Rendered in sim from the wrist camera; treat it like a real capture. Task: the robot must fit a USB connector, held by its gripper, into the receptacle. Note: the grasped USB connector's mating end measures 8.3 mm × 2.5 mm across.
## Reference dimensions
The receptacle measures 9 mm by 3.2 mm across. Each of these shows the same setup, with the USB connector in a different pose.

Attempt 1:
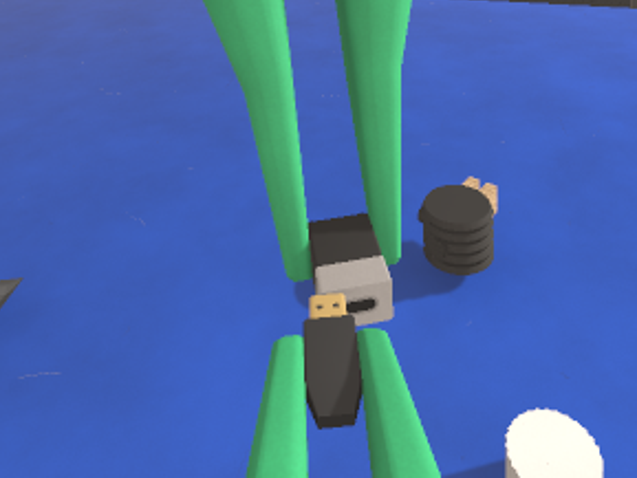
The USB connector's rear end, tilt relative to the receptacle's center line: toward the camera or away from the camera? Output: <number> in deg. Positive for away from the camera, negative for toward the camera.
2
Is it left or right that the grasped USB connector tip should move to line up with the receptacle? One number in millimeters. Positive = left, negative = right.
-6.4
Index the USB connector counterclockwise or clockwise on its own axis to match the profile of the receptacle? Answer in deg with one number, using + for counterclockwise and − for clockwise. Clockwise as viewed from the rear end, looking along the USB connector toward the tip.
0
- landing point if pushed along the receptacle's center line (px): (326, 295)

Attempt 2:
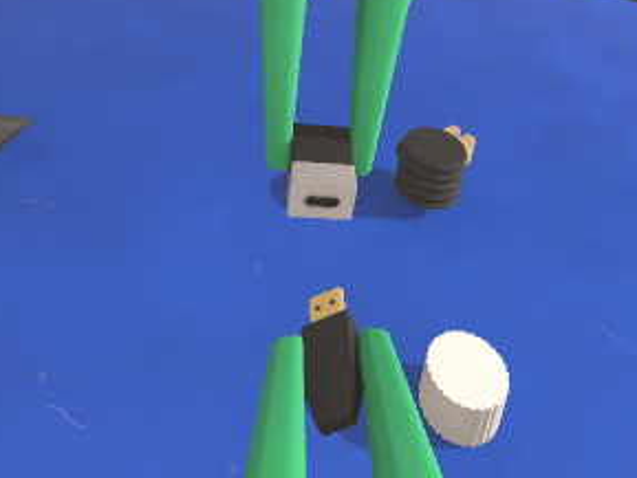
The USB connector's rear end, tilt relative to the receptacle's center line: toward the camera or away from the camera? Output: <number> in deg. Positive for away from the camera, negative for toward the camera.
0
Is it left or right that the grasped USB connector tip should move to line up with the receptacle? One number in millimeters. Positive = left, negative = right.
-0.4
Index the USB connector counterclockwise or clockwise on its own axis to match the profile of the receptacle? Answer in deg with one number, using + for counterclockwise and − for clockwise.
-32
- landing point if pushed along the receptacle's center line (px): (321, 215)

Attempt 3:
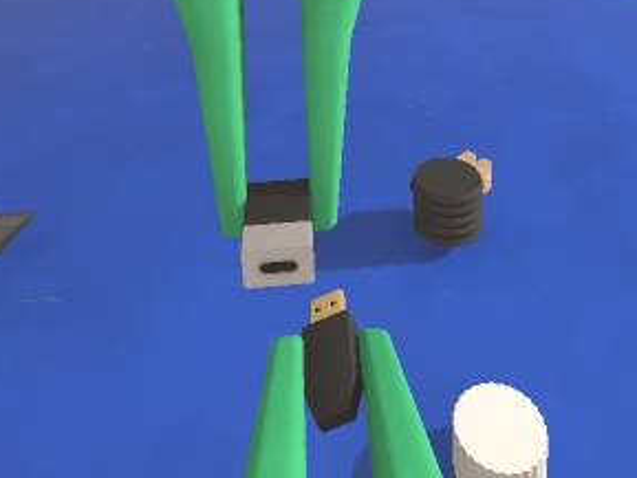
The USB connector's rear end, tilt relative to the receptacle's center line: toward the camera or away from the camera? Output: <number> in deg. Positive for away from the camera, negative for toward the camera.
0
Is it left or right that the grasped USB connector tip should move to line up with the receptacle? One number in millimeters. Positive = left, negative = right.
11.2
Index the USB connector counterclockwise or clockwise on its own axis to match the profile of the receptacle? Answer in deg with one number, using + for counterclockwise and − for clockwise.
-23
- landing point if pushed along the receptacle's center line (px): (324, 270)

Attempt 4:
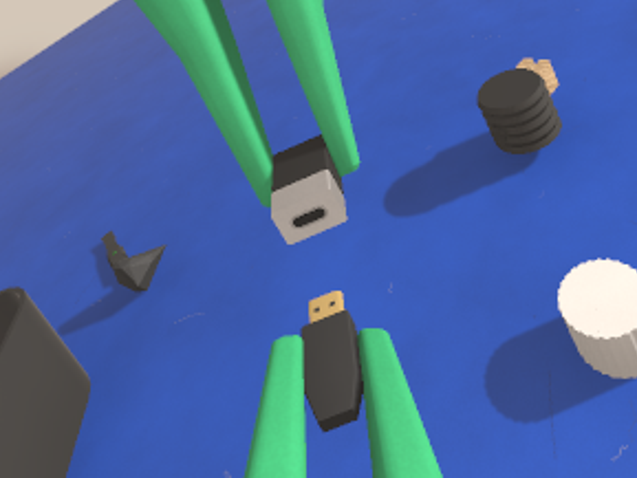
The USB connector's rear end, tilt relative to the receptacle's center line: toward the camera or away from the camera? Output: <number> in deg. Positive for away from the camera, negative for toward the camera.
-1
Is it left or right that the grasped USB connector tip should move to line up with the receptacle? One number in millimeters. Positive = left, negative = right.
2.7
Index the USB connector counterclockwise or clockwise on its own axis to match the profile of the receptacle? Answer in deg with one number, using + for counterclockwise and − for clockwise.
3
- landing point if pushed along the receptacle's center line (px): (320, 231)

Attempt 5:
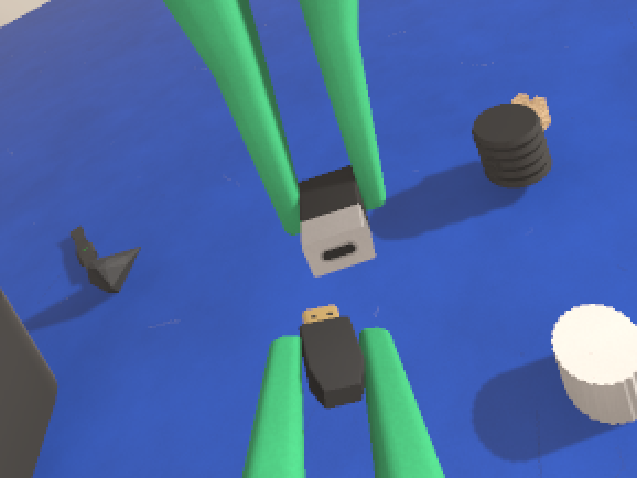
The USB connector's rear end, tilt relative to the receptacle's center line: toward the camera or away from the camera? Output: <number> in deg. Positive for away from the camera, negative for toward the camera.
-19
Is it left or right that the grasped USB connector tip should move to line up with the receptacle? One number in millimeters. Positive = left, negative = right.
-6.3
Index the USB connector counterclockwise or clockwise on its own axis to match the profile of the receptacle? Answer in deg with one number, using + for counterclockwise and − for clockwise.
16
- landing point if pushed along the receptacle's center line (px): (314, 250)

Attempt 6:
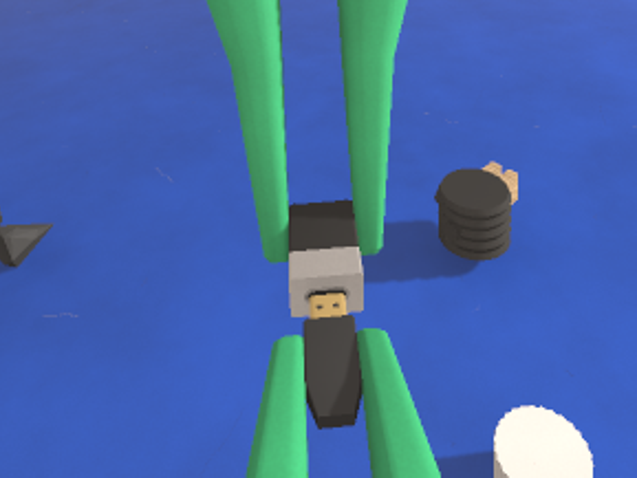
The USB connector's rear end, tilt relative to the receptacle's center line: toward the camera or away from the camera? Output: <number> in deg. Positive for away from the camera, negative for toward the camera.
0
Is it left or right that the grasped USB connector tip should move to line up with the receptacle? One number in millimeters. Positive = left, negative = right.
0.0
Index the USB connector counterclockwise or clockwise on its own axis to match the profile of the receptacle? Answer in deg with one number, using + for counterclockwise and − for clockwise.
0
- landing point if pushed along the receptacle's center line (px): (326, 295)

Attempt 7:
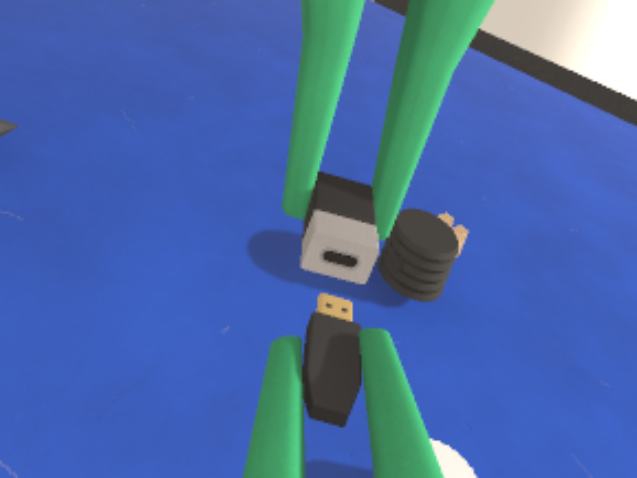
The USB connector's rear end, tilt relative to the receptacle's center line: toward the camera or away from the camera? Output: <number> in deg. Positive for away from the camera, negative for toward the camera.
-2
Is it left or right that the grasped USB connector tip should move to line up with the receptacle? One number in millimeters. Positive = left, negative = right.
-1.4
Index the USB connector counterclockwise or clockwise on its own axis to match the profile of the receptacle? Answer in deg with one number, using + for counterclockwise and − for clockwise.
-2
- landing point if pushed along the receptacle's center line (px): (334, 264)

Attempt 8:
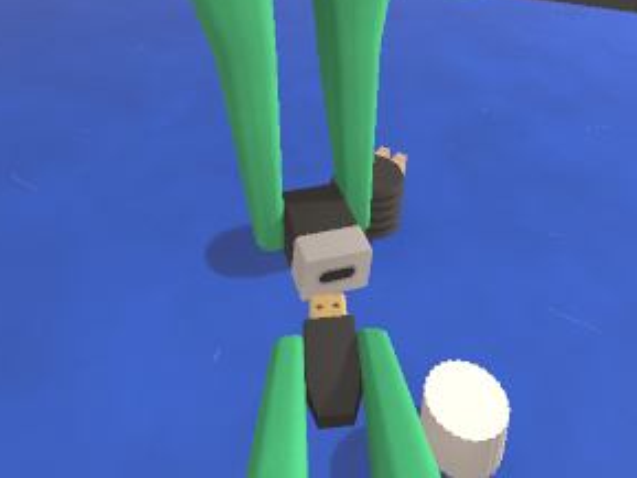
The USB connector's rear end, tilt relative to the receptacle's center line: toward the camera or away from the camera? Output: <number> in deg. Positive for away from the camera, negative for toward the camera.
-7
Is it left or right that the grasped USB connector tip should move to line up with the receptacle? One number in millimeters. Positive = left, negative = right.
-4.2
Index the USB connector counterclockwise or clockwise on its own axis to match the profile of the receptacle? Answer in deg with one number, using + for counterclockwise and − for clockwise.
-8
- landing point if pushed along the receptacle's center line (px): (321, 283)
